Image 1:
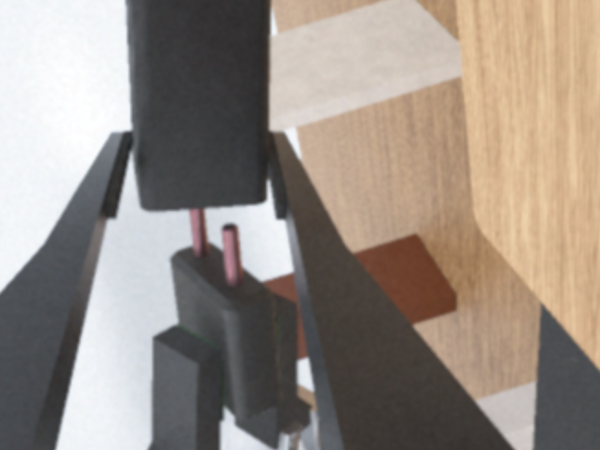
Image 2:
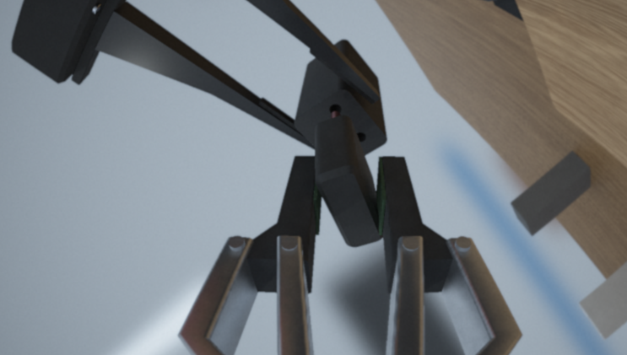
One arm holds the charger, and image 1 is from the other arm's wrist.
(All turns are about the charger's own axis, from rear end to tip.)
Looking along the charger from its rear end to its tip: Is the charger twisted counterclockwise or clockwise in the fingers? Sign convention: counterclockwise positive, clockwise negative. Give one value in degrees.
19
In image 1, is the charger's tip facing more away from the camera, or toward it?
Toward
